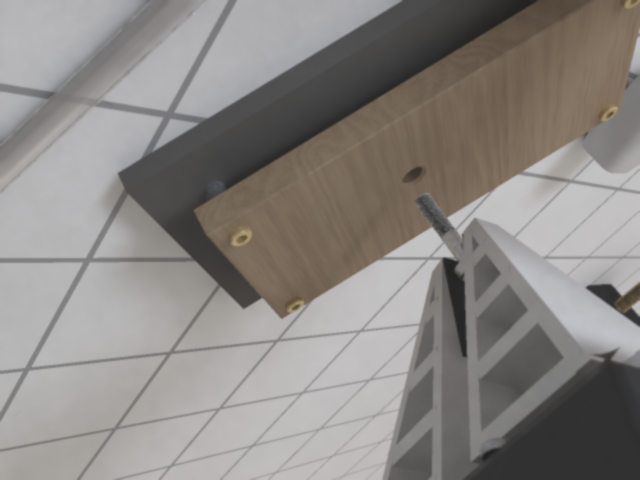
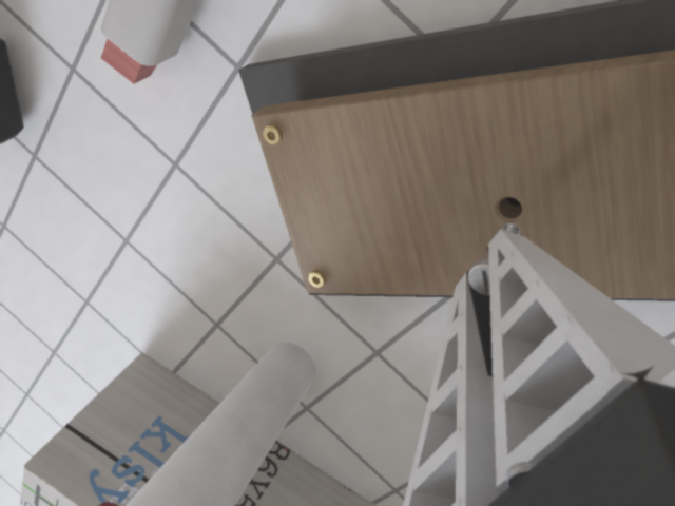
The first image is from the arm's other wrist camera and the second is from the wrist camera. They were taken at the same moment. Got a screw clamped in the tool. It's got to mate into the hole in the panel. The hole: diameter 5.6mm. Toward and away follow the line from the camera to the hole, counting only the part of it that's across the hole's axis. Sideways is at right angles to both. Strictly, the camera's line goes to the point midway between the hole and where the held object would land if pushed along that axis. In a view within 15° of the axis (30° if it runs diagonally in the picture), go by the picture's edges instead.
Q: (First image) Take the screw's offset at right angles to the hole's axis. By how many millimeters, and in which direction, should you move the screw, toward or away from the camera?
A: 2.3 mm away from the camera
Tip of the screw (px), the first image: (421, 198)
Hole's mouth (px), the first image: (413, 176)
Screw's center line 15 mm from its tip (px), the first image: (458, 247)
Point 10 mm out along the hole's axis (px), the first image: (436, 207)
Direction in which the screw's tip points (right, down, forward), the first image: [-0.46, -0.74, 0.49]
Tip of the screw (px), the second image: (512, 230)
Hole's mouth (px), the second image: (509, 209)
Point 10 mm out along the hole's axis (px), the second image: (498, 229)
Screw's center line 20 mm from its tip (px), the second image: (488, 276)
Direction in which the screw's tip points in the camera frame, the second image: [0.43, -0.49, 0.76]
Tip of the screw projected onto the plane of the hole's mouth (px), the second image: (519, 216)
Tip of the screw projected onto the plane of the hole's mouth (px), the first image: (405, 177)
